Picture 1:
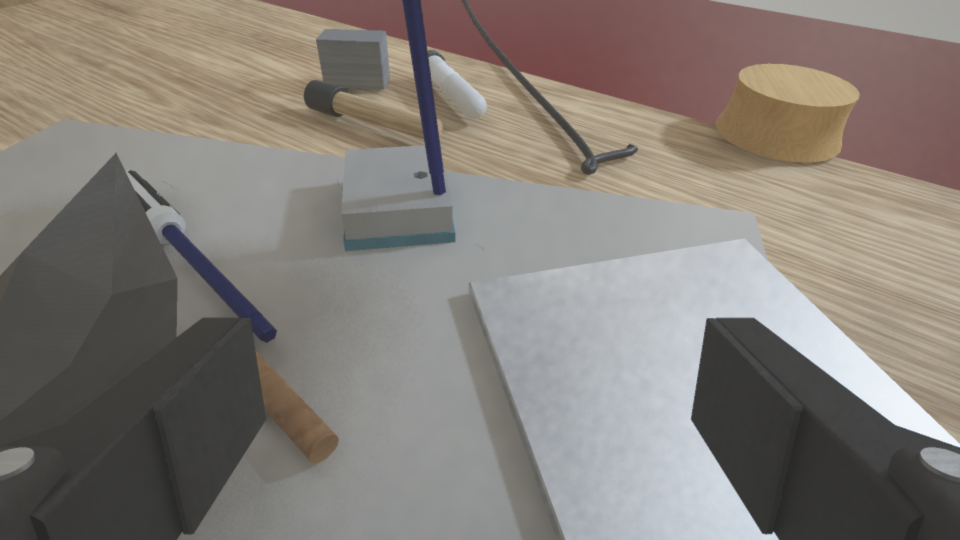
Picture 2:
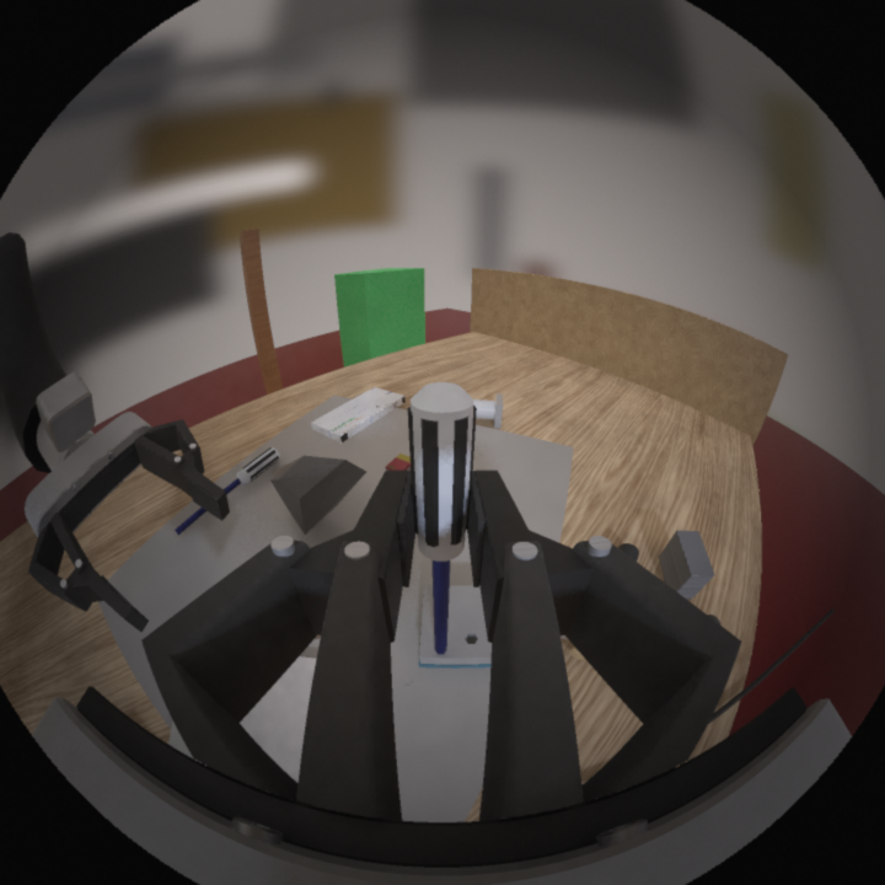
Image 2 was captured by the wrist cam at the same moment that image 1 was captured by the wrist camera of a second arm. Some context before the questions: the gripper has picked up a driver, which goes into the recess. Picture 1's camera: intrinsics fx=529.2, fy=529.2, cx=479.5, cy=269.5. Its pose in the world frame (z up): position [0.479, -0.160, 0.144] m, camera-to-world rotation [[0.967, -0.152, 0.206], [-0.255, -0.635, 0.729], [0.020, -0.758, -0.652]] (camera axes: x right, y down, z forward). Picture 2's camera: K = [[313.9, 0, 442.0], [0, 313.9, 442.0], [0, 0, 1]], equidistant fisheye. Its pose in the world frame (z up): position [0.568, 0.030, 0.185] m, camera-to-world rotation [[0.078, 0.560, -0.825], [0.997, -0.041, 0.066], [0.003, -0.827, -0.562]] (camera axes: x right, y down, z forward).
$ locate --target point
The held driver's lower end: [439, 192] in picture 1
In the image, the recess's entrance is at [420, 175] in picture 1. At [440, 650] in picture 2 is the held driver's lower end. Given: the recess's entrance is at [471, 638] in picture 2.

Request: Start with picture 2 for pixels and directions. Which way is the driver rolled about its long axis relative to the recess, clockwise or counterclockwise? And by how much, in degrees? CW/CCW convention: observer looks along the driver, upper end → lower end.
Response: counterclockwise, 1°

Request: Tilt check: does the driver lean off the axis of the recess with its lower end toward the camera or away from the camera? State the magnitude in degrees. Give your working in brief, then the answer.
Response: If it were straight, the driver would be seen about 18° from end-on
It's seen about 23° from end-on
Its upper end leans 23 - 18 = 5° away from the camera, so its lower end points toward the camera
Final answer: toward, 5°

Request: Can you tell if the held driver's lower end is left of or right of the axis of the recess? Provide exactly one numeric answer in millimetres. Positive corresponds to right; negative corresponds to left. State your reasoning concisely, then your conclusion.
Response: Lower end at [440, 650], recess at [471, 638]
Gap along the axis ≈ 0.4 mm
Pushed straight in, it lands at [440, 650]
Its miss has a component of 28.8 px left
Scale that way ≈ 1.91 px/mm
Offset = 28.8 / 1.91 = 15.1 mm
Final answer: -15.1

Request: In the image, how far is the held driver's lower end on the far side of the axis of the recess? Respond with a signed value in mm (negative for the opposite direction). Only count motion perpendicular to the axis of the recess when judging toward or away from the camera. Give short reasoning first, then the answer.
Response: Picture 2: lower end at [440, 650], recess at [471, 638]
Picture 1: lower end at [439, 192], recess at [420, 175]
Let g be the gap along the axis, d the offset away from picture 2's camera, and s the offset to the right in picture 2
s ≈ -15.1 mm
In picture 2 it looks -9.7 mm out along the axis: 0.35 g + 0.93 d + 0.11 s = -9.7
In picture 1 it looks -7.6 mm out along the axis: 0.86 g + 0.04 d + 0.51 s = -7.6
Solving: g = 0.5 mm, d = -8.8 mm
Final answer: -8.8
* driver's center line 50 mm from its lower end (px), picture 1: [422, 78]
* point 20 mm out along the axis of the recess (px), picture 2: [474, 625]
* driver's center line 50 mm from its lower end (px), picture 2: [441, 602]
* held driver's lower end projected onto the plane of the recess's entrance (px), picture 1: [439, 192]
